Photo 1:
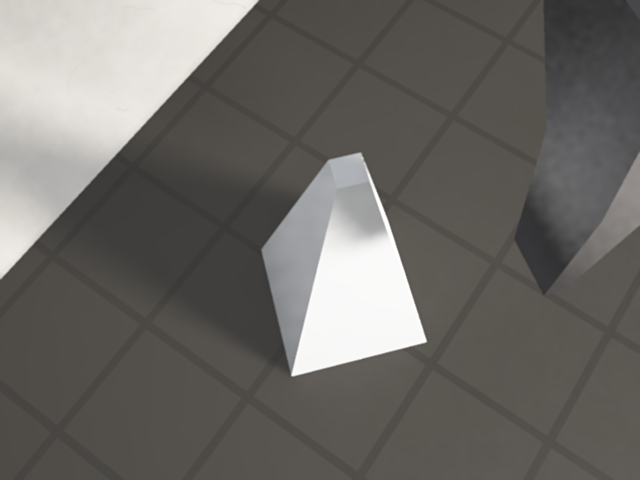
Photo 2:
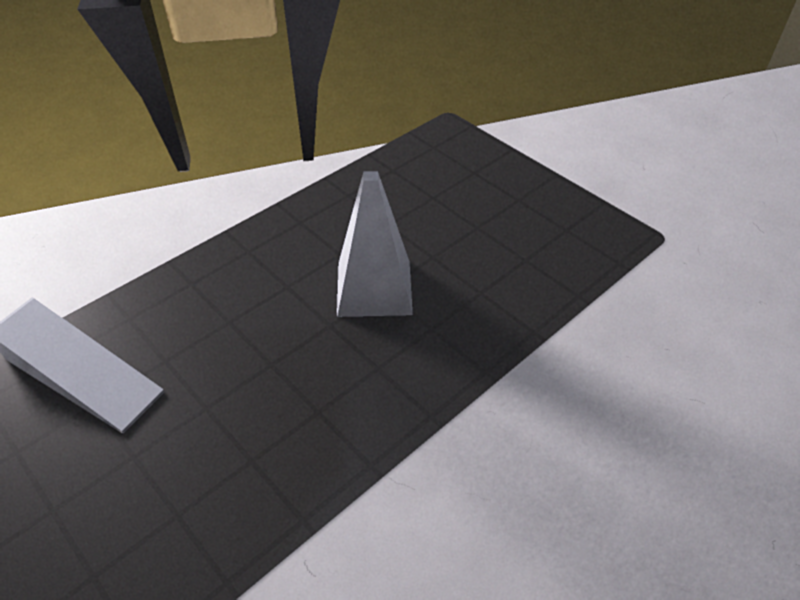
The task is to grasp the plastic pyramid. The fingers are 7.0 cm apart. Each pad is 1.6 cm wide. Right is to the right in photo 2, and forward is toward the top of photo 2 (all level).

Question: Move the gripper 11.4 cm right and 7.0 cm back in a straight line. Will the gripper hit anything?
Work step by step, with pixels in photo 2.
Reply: Path of the gripper's tip: [246, 160] to [431, 237]
Height above the table: 9.0 cm to 9.0 cm
After 3.7 cm, a finger hits the plastic pyramid at [361, 179].
Answer: Yes
